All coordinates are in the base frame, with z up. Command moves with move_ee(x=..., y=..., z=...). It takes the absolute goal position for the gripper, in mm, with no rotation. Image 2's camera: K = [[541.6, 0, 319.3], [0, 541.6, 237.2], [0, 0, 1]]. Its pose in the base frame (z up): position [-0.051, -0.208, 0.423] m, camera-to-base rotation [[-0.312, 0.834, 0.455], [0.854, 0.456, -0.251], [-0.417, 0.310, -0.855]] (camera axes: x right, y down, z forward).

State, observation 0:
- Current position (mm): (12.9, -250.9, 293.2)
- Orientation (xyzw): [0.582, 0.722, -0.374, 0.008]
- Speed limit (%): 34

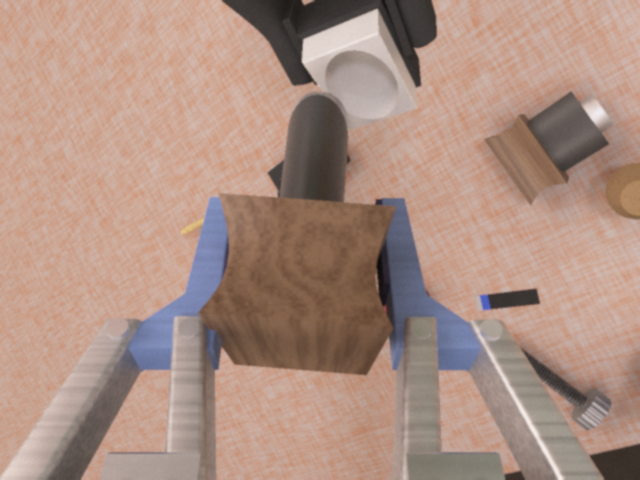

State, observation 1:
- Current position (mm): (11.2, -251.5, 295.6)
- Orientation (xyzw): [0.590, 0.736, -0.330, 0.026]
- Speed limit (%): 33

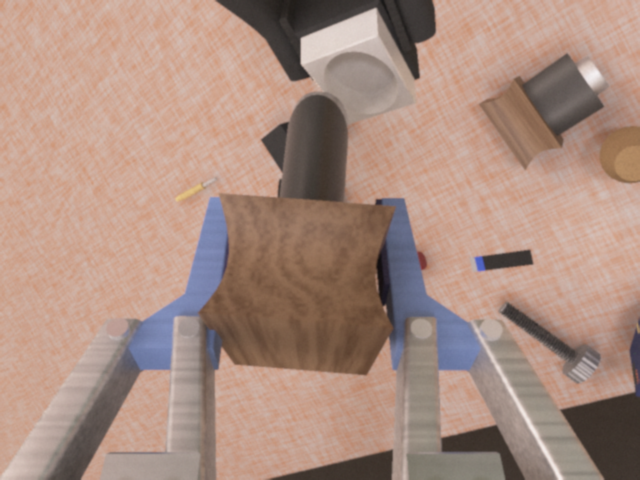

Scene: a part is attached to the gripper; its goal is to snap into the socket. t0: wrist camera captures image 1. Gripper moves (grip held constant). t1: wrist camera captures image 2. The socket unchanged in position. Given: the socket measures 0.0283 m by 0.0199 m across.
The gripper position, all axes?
(11.2, -251.5, 295.6)
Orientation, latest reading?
[0.590, 0.736, -0.330, 0.026]
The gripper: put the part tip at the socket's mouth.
move_ee(x=-0.4, y=-245.4, z=287.7)
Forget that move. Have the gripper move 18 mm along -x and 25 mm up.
move_ee(x=-6.8, y=-251.5, z=320.6)
